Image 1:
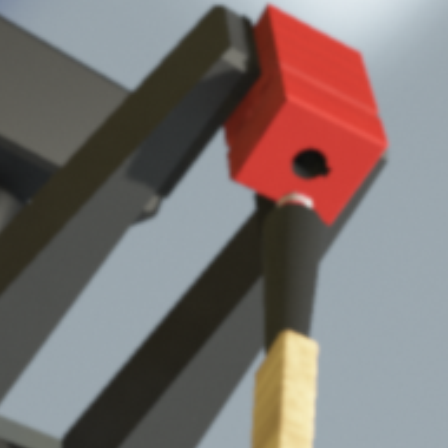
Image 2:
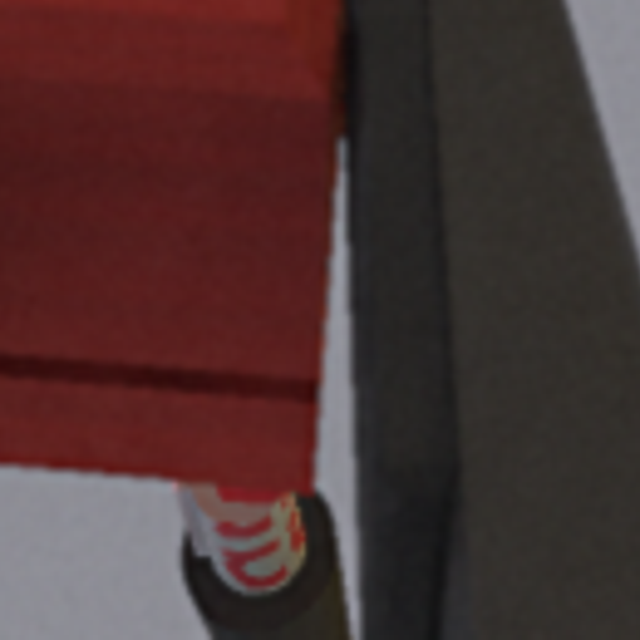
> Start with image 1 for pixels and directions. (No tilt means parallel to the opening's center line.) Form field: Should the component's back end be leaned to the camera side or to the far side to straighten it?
The back end should be leaned 6° to the far side.
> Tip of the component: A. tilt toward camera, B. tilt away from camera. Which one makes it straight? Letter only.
A
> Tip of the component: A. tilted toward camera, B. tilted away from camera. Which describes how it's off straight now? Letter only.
B
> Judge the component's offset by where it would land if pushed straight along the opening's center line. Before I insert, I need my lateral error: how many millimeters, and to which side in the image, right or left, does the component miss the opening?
2.6 mm, left
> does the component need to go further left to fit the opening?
no
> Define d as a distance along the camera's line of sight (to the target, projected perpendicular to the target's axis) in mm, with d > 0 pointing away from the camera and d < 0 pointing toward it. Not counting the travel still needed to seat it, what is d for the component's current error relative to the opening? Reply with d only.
-2.7
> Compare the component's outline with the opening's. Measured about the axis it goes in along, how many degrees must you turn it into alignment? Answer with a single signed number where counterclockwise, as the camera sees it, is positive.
-4 degrees
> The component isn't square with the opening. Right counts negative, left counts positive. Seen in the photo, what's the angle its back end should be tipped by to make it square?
-7°
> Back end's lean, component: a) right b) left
b
